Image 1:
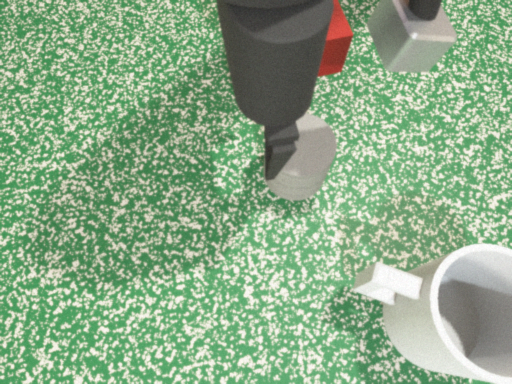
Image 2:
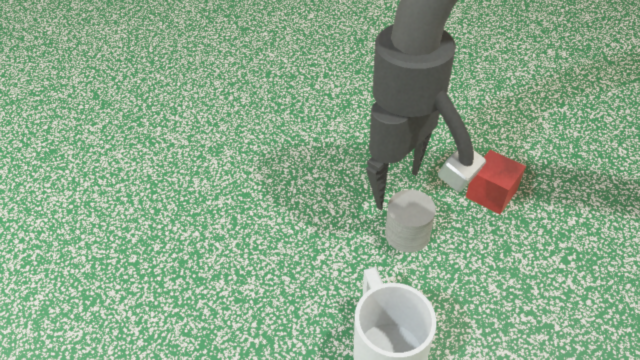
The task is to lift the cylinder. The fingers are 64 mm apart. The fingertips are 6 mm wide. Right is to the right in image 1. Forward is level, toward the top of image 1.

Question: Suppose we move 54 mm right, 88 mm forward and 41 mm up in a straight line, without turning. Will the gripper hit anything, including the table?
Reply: Yes.
